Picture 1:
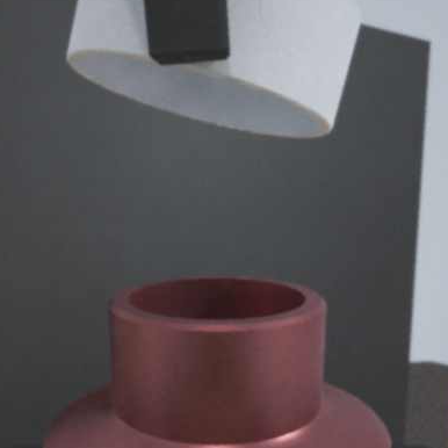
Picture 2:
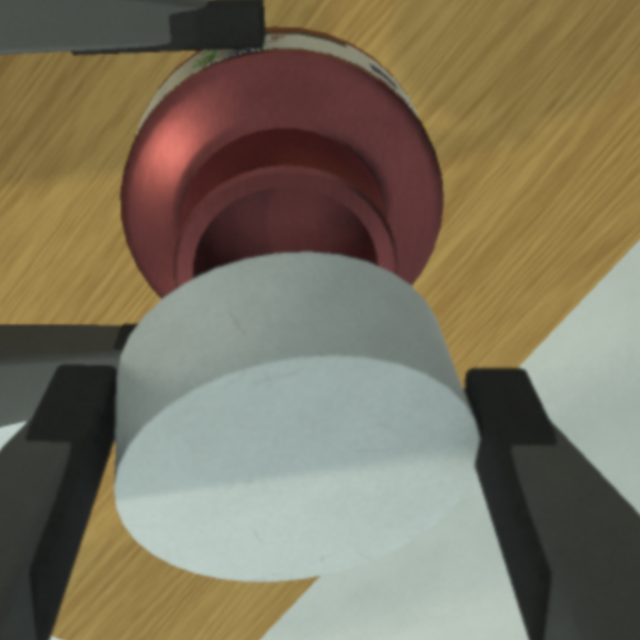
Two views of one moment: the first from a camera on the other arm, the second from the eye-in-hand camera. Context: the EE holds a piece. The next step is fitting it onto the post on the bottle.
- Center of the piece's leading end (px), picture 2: [282, 374]
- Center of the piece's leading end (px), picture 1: [200, 100]
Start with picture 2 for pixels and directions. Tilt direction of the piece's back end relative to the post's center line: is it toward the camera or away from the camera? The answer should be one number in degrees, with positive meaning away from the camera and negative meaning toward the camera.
14
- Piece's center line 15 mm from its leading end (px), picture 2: [298, 467]
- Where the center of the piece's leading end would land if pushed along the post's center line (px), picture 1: [201, 297]
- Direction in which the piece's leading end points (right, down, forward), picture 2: [-0.13, -0.60, 0.79]
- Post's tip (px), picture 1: [217, 296]
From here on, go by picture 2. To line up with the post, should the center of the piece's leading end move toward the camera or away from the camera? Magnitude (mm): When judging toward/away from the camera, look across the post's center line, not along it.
Away, 2.7 mm
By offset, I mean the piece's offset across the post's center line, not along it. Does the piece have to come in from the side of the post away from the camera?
No
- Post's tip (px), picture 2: [285, 272]
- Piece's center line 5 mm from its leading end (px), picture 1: [207, 70]
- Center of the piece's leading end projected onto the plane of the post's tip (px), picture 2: [278, 258]
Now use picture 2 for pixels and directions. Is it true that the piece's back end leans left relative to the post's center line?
No
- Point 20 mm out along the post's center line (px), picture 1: [217, 183]
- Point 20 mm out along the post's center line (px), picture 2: [289, 336]
